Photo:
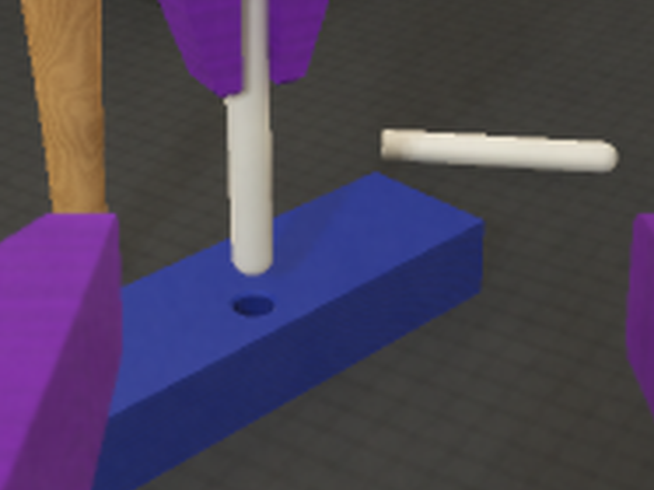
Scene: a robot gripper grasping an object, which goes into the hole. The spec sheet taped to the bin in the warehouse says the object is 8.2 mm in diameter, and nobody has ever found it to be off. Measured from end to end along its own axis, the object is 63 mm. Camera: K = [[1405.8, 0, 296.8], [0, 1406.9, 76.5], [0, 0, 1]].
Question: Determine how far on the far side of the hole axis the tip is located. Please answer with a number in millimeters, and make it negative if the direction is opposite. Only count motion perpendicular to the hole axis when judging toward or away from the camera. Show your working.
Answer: Tip at (253, 272), hole at (254, 303)
Gap along the axis ≈ 7.2 mm
Pushed straight in, it lands at (254, 303)
Its miss has a component of 0.0 px toward the camera
Scale that way ≈ 2.64 px/mm
Offset = 0.0 / 2.64 = 0.0 mm
Answer: 0.0
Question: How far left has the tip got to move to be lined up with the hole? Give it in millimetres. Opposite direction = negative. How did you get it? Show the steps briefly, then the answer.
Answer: Tip at (253, 272), hole at (254, 303)
Gap along the axis ≈ 7.2 mm
Pushed straight in, it lands at (254, 303)
Its miss has a component of 0.0 px left
Scale that way ≈ 4.91 px/mm
Offset = 0.0 / 4.91 = 0.0 mm
Answer: 0.0
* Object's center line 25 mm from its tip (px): (249, 160)
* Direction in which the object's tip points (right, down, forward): [0.01, 0.92, 0.39]
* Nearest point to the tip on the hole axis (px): (253, 272)
